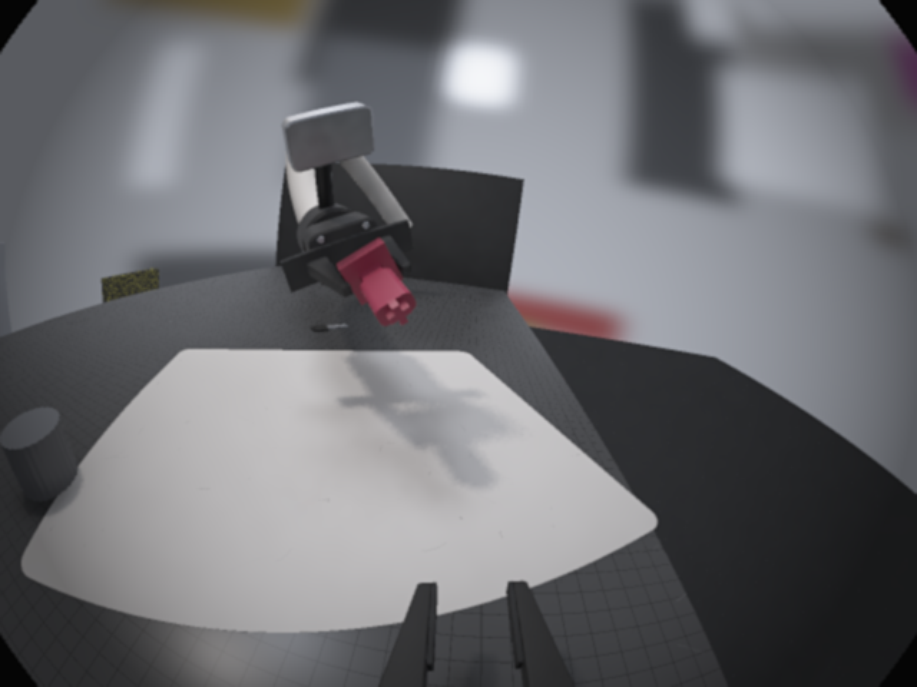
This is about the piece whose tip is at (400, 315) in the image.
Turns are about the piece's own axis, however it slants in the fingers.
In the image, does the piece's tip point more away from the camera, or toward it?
toward
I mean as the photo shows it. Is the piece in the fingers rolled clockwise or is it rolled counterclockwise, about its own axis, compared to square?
counterclockwise
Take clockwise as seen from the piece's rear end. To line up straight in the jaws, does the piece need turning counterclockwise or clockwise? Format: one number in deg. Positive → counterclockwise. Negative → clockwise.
16
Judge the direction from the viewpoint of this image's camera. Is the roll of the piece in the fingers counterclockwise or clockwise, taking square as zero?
counterclockwise
